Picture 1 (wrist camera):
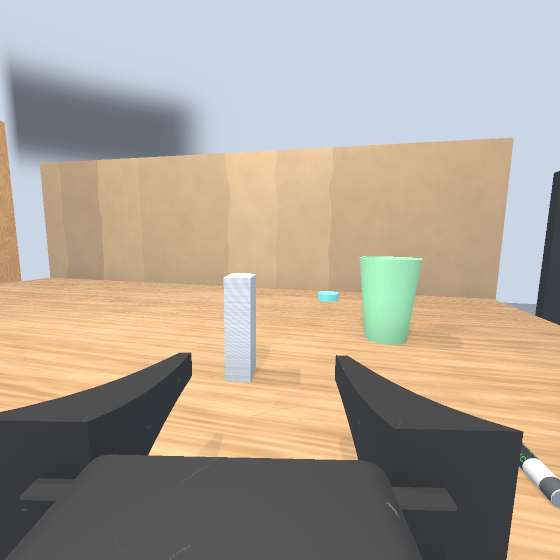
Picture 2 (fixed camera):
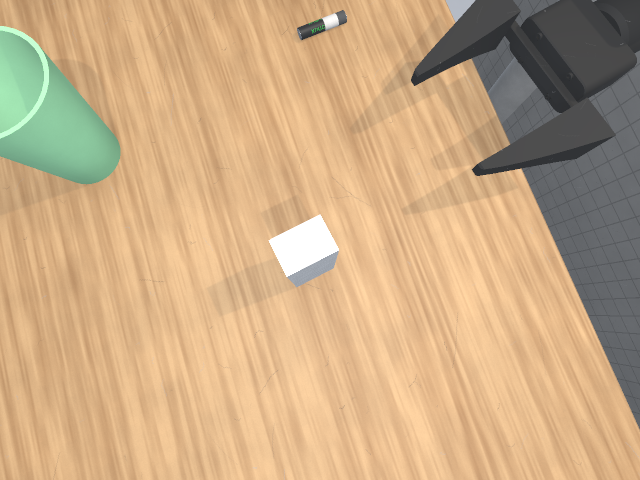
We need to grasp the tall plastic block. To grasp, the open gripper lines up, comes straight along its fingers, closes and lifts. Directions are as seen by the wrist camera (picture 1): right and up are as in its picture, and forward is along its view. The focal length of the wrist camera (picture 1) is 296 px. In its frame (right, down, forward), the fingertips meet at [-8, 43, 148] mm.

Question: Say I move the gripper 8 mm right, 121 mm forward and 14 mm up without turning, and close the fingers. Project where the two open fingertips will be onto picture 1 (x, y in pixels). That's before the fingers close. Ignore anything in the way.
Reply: [240, 311] and [319, 312]

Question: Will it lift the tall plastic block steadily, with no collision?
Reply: No

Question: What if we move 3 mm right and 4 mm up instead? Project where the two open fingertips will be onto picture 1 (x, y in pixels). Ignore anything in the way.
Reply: [197, 356] and [341, 359]

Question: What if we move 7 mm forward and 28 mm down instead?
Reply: [195, 413] and [332, 416]

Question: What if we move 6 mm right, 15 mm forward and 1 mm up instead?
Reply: [211, 354] and [341, 356]

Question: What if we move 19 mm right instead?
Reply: [228, 364] and [372, 366]

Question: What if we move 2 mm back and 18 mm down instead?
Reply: [191, 400] and [336, 403]

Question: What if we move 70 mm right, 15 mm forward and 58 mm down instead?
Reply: [326, 461] and [457, 464]

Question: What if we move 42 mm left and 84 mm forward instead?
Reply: [170, 333] and [262, 335]

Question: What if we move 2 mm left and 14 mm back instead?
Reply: [178, 372] and [335, 375]
